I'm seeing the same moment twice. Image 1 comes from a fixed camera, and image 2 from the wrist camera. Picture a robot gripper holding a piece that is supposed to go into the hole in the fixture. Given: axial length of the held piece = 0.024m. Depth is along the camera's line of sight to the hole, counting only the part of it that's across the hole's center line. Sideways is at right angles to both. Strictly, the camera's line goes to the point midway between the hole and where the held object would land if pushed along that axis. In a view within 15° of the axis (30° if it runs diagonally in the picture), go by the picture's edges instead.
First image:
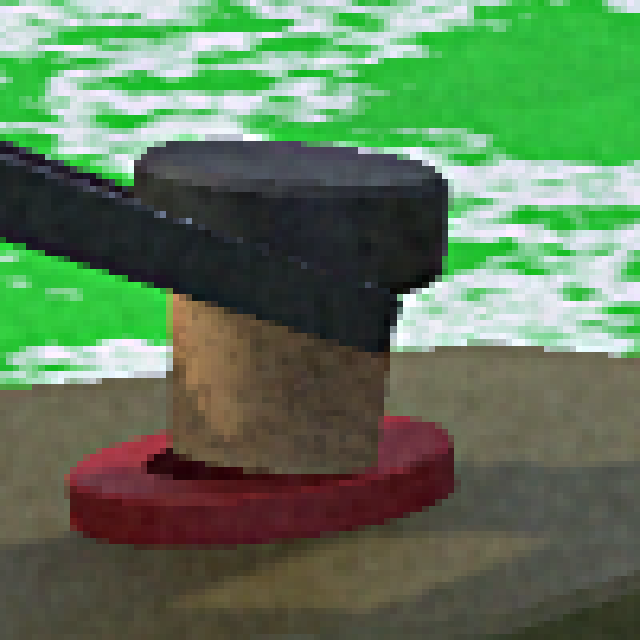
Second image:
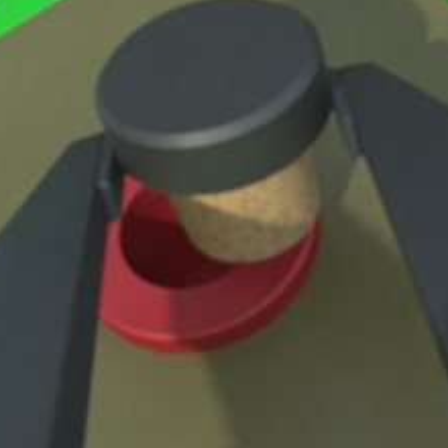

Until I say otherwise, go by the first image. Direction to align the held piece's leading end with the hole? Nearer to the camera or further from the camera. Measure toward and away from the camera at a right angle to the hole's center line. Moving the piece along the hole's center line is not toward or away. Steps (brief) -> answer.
The first image: leading end at (272, 453), hole at (258, 454)
The second image: leading end at (252, 209), hole at (190, 222)
Let g be the gap along the axis, d the offset away from the first image's camera, and s the offset to the right in the first image
s ≈ 1.1 mm
In the first image it looks -0.1 mm out along the axis: 0.98 g + 0.2 d = -0.1
In the second image it looks 7.5 mm across the axis (right is positive): -0.82 d + 0.58 s = 7.5
Solving: g = 1.6 mm, d = -8.4 mm
So: further

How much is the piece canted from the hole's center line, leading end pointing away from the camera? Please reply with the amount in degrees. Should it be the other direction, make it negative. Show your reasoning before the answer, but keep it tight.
If it were straight, the piece would be seen about 79° from end-on
It's seen about 80° from end-on
Its back end leans 80 - 79 = 1° further from the camera, so its leading end points nearer to the camera
So: -1

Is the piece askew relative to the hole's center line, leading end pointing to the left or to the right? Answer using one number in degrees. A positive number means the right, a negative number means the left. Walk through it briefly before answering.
Leading end at (272, 453)
20 mm back along its center line: (290, 206)
If it were straight, that would be at (247, 208)
The difference has a component of 42.9 px to the right
At about 12.4 px/mm, that's 42.9 / 12.4 = 3.5 mm
Its back end leans asin(3.5 / 20) = 10° that way, so its leading end points to the left
So: -10

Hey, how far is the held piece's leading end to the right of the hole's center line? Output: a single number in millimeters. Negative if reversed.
1.1
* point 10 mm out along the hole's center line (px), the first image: (246, 333)
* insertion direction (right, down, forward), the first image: [0.10, 0.99, 0.03]
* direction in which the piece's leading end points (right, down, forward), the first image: [-0.07, 1.00, 0.01]
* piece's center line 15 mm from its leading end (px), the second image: (222, 118)
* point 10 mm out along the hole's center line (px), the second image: (166, 176)
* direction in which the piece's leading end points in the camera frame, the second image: [0.25, 0.75, 0.61]
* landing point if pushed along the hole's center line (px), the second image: (255, 216)
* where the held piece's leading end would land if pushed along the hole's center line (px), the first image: (275, 473)
